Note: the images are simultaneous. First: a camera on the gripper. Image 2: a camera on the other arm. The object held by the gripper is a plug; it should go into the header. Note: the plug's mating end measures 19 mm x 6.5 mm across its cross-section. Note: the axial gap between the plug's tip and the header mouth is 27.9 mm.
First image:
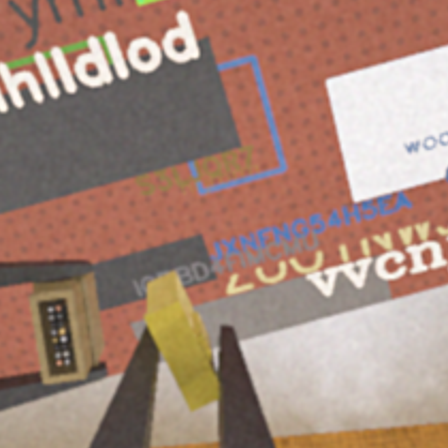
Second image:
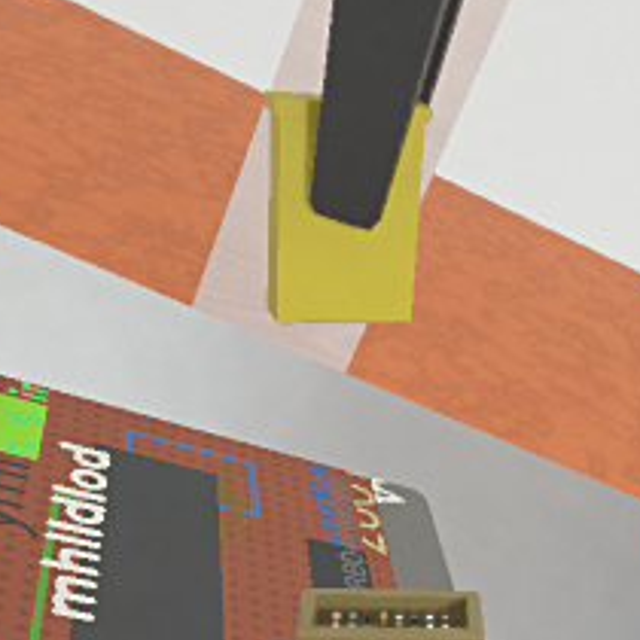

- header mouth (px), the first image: (57,337)
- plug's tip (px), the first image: (179,314)
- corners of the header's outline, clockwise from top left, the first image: (36,301), (66,297), (78,373), (49,377)
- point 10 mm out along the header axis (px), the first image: (50,348)
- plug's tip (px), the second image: (339,316)
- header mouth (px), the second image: (391,611)
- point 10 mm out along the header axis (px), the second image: (393,543)
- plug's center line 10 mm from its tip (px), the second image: (342,246)
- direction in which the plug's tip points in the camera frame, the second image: [-0.11, 0.90, 0.43]
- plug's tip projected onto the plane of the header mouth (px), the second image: (338,492)
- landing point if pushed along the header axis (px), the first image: (181,288)

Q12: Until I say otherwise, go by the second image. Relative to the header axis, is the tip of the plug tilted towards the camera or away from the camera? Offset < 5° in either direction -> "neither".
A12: neither

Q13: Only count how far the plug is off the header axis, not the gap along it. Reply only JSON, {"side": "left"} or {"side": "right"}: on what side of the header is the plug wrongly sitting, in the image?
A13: {"side": "left"}

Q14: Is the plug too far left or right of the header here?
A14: left

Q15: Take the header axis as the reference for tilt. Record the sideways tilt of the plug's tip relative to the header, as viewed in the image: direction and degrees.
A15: Left, 2°

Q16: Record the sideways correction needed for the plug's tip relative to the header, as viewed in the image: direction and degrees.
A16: Right, 2°

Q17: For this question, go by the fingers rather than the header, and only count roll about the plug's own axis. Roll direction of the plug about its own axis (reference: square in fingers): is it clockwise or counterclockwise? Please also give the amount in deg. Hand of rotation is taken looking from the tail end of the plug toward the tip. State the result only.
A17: counterclockwise, 27°

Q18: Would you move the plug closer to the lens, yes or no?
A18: Yes

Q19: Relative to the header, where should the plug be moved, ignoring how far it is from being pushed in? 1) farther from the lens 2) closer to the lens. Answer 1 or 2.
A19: 2

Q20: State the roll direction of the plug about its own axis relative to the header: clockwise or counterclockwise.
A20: counterclockwise

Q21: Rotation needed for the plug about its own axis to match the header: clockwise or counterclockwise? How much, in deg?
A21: clockwise, 17°
